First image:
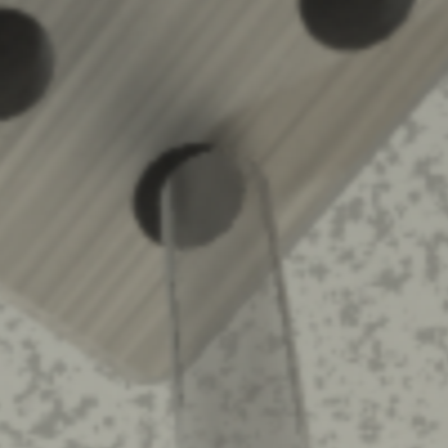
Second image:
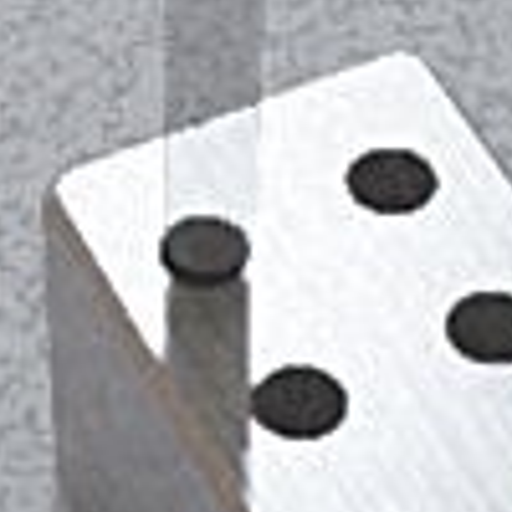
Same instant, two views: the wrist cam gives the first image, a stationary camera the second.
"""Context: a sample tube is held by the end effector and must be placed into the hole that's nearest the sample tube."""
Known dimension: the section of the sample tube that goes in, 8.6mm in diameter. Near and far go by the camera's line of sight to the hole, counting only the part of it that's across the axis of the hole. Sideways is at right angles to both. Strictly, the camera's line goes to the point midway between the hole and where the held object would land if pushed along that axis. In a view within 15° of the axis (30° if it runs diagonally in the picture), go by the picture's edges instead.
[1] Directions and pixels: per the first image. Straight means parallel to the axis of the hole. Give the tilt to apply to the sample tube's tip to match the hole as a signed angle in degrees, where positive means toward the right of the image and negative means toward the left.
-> -9°

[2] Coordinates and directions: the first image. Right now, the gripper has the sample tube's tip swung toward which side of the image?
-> Right

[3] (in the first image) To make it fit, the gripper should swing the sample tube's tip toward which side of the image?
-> Left

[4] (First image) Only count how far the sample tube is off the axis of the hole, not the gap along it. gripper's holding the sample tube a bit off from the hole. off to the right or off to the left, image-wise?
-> to the right

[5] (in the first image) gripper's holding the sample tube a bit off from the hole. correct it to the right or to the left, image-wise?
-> to the left
